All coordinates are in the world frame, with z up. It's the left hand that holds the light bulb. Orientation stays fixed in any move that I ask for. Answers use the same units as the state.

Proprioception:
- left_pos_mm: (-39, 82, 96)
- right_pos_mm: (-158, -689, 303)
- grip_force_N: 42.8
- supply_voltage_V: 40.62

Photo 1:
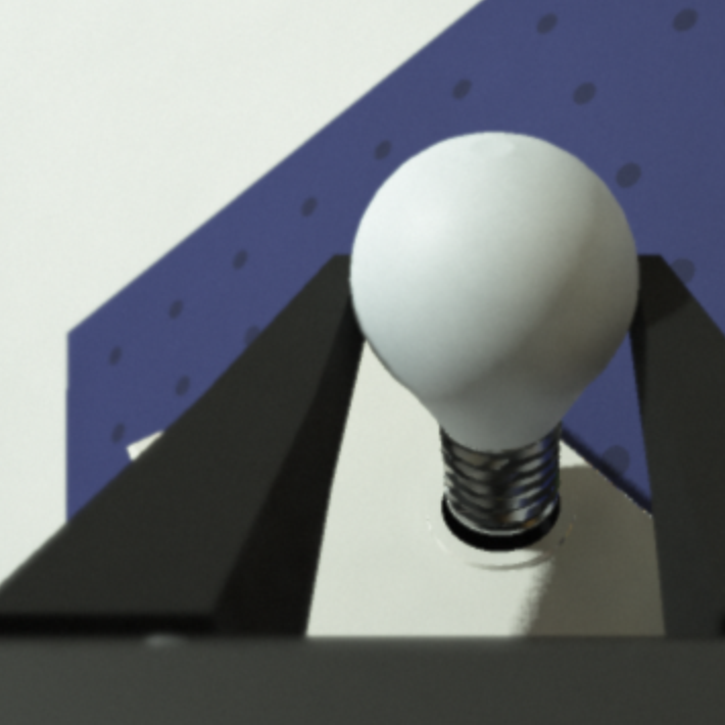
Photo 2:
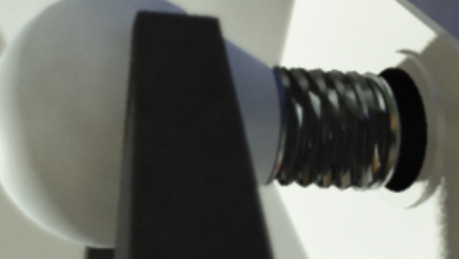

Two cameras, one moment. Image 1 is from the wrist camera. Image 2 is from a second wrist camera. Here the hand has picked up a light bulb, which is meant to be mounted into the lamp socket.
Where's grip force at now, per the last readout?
42.8 N

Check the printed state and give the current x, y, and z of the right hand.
(-158, -689, 303)
